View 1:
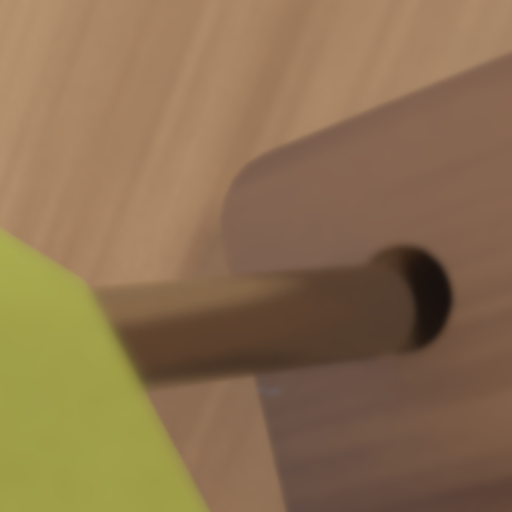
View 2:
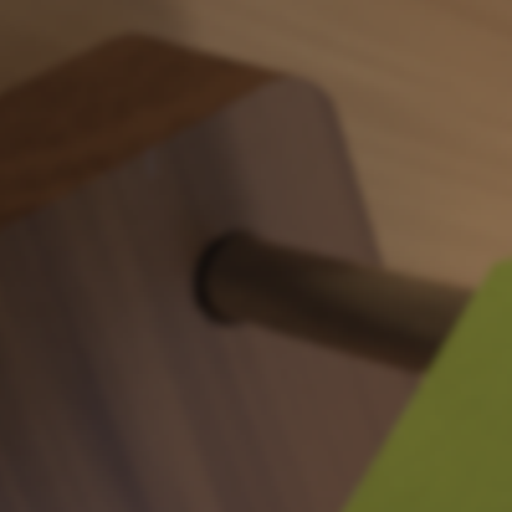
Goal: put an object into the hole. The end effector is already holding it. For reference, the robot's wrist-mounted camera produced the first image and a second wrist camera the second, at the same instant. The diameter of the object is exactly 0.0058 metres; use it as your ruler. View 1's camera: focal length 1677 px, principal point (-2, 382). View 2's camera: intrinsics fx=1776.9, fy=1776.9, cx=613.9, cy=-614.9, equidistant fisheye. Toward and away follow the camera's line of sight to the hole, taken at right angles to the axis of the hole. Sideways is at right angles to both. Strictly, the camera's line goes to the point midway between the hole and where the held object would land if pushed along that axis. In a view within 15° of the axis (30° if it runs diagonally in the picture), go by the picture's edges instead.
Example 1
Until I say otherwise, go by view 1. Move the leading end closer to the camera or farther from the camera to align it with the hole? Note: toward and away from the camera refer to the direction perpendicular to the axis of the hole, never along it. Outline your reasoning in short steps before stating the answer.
View 1: leading end at (379, 309), hole at (400, 299)
View 2: leading end at (240, 277), hole at (234, 278)
Let g be the gap along the axis, d the offset away from view 1's camera, and s the offset downward in view 1
s ≈ 0.7 mm
In view 1 it looks 1.3 mm out along the axis: 0.46 g + 0.89 d - 0.01 s = 1.3
In view 2 it looks 0.3 mm out along the axis: 0.65 g - 0.37 d - 0.66 s = 0.3
Solving: g = 1.6 mm, d = 0.7 mm
So: closer

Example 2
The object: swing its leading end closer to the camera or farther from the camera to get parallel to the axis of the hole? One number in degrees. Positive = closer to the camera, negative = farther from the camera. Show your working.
Leading end at (379, 309)
20 mm back along its center line: (162, 335)
If it were straight, that would be at (196, 304)
The difference has a component of 34.5 px farther from the camera
At about 15.45 px/mm, that's 34.5 / 15.45 = 2.2 mm
Its rear end leans asin(2.2 / 20) = 6° that way, so its leading end points closer to the camera
So: -6

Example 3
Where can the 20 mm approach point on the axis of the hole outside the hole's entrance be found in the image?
(222, 292)

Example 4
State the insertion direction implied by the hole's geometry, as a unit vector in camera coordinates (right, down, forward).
[0.66, -0.02, 0.76]

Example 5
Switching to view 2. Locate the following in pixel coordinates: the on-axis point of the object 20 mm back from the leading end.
(430, 328)

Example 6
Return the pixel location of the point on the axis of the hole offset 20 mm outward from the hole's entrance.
(444, 356)

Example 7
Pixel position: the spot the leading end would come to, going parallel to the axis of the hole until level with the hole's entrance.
(226, 271)

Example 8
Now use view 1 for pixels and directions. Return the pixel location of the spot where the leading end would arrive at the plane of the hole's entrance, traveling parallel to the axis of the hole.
(391, 310)

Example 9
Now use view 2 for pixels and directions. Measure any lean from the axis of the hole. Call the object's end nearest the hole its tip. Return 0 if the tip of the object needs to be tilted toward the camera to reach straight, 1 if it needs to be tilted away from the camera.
0

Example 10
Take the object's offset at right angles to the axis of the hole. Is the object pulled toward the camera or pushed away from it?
pulled

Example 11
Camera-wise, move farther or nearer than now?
Farther

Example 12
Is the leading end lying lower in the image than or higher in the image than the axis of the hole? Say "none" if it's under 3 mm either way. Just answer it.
none
